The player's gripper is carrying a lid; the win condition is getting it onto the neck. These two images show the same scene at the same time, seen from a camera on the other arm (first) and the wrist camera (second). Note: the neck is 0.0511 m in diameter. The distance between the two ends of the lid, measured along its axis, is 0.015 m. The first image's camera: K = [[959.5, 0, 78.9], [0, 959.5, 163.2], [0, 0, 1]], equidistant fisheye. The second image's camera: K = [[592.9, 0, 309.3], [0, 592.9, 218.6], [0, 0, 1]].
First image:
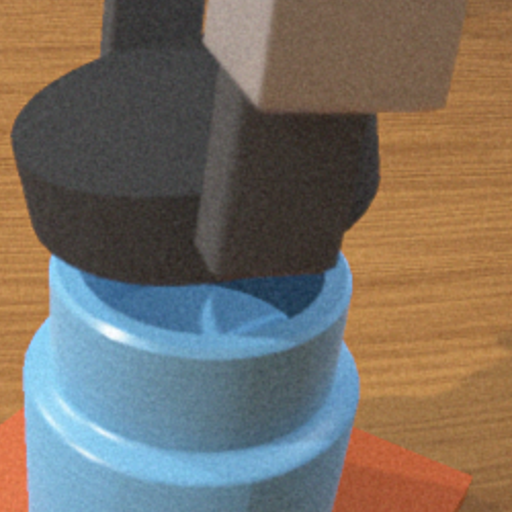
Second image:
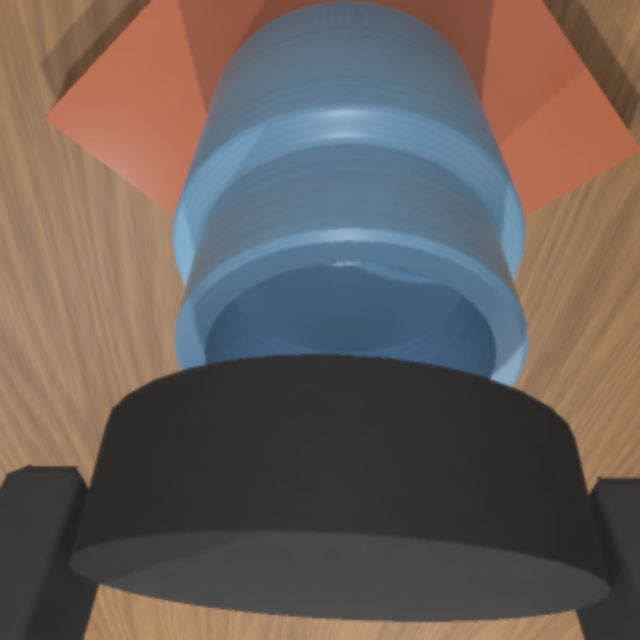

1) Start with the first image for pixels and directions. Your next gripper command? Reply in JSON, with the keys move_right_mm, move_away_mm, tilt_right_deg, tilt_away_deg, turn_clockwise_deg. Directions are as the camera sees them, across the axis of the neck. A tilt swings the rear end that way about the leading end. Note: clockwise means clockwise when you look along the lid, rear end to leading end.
{"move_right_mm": 0.8, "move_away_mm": -1.8, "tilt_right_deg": 11, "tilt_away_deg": 3, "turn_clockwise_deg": 0}
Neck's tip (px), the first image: (202, 259)
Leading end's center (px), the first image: (203, 182)
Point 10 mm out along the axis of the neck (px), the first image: (206, 207)
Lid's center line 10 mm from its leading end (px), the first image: (195, 127)
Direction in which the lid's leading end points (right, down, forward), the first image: [0.19, 0.87, 0.46]
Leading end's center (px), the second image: (335, 455)
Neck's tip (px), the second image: (348, 367)
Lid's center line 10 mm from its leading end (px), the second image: (333, 543)
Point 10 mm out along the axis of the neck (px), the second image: (350, 429)
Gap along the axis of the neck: 13.7 mm
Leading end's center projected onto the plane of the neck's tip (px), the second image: (335, 367)
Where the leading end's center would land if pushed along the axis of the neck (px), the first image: (198, 253)
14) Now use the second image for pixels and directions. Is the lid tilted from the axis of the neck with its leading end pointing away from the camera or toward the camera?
Toward
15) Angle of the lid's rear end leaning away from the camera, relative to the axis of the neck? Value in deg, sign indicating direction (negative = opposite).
11
